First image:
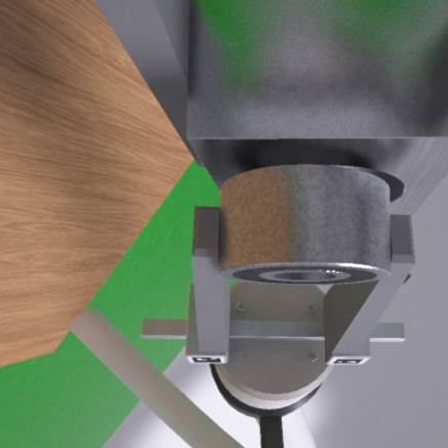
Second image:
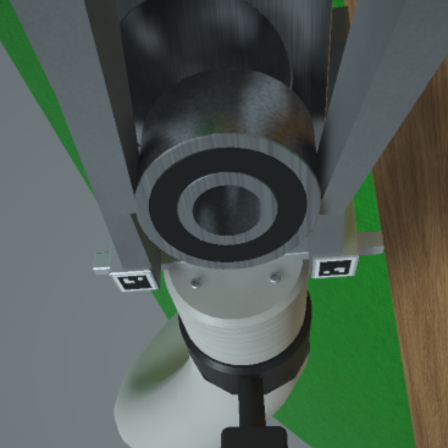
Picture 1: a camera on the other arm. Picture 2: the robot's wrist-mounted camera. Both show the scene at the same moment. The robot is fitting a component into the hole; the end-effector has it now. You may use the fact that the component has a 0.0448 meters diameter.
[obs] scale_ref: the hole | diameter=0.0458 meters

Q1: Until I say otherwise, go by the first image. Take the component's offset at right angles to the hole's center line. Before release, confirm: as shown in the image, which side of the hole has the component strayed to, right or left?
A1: Left

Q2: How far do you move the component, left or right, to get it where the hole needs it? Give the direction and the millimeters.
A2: 6.0 mm right

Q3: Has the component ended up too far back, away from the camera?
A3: No
